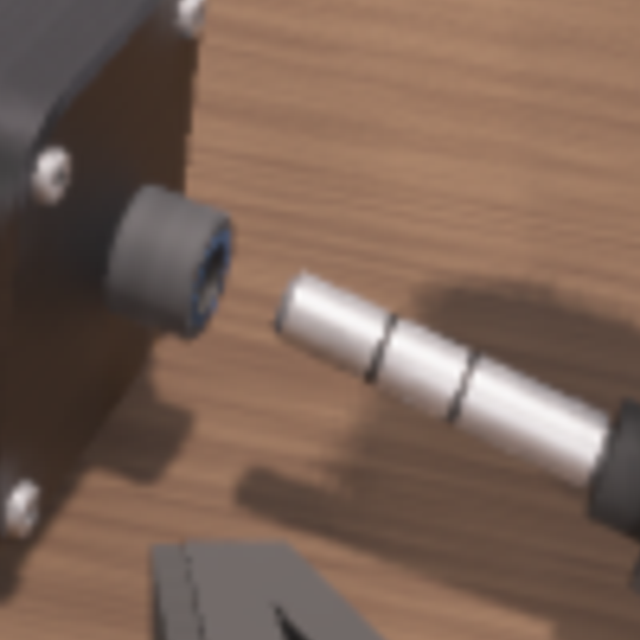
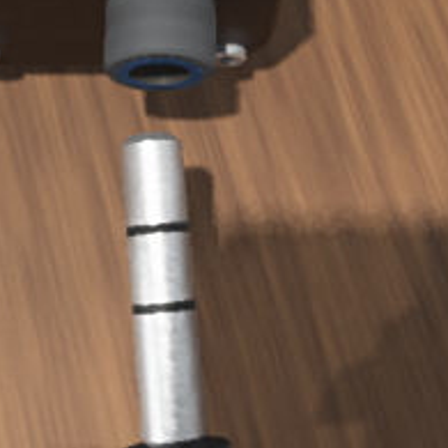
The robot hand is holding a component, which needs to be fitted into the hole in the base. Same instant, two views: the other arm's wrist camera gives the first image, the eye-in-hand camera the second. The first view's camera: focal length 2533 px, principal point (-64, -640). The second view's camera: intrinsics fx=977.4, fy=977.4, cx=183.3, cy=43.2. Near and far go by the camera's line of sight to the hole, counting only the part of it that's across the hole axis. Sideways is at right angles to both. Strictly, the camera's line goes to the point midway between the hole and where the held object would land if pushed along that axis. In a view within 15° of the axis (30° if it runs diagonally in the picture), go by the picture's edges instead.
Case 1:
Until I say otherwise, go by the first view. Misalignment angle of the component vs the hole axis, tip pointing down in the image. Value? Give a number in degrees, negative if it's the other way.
-4.8

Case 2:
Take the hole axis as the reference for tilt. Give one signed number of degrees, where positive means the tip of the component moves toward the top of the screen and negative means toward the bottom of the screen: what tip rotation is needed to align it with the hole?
-4.8

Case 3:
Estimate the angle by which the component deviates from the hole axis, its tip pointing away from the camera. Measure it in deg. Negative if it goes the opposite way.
-10.2

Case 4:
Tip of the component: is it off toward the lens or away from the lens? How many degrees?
Toward the lens, 10.2°

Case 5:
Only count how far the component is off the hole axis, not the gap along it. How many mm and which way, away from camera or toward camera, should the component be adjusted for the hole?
1 mm away from the camera.

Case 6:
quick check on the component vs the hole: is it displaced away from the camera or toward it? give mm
toward the camera, 1 mm

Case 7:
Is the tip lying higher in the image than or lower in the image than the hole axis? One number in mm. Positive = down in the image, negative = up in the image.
0

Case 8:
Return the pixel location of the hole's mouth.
(211, 278)

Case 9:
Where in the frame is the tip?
(281, 302)

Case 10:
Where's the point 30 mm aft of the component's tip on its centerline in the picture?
(605, 456)

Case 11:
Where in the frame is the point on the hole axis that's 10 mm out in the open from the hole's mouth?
(314, 317)

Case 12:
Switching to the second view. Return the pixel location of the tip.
(150, 135)

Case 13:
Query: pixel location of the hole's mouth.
(160, 74)

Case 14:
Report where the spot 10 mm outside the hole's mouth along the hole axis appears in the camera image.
(159, 165)

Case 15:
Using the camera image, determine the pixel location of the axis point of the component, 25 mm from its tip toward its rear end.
(171, 391)

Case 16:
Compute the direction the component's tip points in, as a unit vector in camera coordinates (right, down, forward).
[-0.09, -0.97, 0.22]

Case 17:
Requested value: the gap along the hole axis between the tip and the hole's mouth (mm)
7 mm

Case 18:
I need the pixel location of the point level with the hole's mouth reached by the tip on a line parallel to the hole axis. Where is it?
(151, 70)

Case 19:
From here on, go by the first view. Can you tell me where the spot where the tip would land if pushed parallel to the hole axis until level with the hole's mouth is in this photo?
(208, 274)
